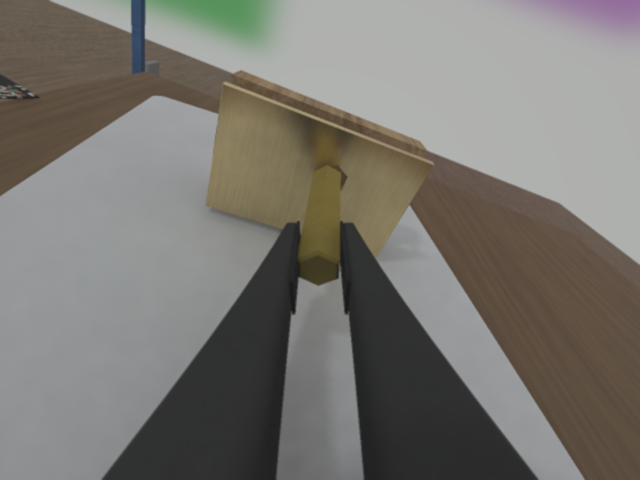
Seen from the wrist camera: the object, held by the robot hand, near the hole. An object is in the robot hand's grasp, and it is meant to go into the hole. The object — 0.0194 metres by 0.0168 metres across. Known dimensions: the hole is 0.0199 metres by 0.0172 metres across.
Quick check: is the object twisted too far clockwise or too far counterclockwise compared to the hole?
counterclockwise
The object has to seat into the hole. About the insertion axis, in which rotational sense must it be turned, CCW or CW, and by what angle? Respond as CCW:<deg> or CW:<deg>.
CW:20
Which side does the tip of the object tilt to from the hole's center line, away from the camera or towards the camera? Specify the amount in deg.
towards, 1°
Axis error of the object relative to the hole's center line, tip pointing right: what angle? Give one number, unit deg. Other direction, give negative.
+2
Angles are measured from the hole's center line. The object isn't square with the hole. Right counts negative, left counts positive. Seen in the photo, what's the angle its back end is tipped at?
2°
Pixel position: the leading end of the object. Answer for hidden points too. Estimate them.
(327, 178)
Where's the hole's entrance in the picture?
(332, 179)
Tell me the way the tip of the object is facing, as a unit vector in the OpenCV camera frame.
[0.06, -0.60, 0.80]
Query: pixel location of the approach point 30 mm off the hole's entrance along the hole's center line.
(332, 202)
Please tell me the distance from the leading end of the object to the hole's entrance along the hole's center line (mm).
1.5 mm
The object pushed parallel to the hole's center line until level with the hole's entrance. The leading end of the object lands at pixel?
(327, 177)
